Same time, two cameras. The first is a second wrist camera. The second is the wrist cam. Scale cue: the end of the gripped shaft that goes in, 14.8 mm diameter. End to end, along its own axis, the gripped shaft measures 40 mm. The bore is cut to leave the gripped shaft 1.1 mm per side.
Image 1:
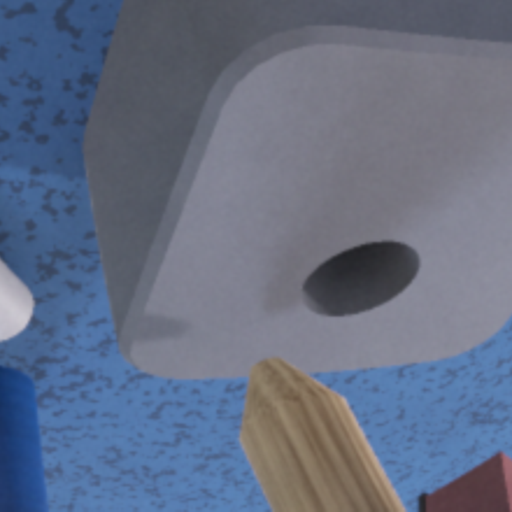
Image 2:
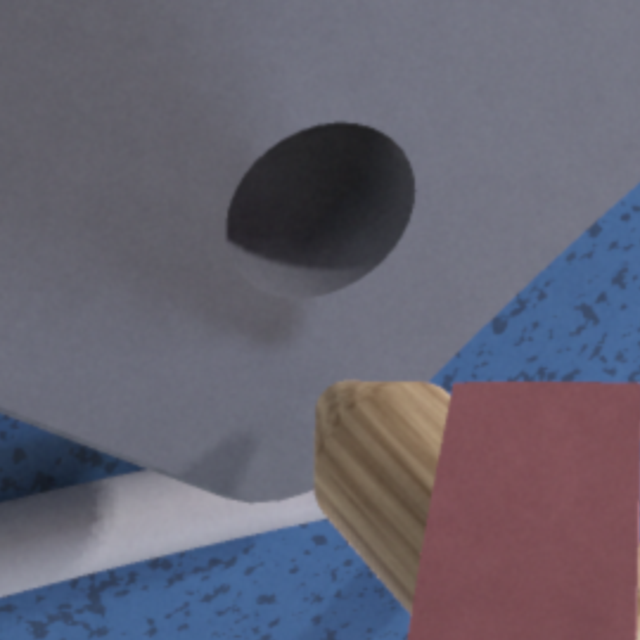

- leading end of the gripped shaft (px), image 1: (266, 365)
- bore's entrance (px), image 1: (361, 280)
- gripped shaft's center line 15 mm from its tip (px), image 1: (312, 461)
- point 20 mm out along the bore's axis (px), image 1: (417, 401)
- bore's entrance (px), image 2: (322, 213)
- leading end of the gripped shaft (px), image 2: (336, 402)
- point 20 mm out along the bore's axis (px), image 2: (413, 343)
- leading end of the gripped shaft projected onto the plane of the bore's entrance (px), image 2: (316, 366)
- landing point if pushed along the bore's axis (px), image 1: (254, 330)
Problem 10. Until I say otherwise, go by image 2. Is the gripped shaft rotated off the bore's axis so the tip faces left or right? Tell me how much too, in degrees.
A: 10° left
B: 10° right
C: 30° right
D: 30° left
A
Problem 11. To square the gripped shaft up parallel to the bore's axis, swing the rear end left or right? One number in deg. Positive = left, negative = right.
10
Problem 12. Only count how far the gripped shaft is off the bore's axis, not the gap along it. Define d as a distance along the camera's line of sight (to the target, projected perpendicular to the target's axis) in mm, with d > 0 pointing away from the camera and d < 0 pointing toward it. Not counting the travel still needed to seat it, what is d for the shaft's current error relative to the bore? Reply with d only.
14.7
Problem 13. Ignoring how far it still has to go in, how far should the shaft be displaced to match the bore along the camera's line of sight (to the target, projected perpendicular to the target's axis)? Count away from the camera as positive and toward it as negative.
-14.7 mm
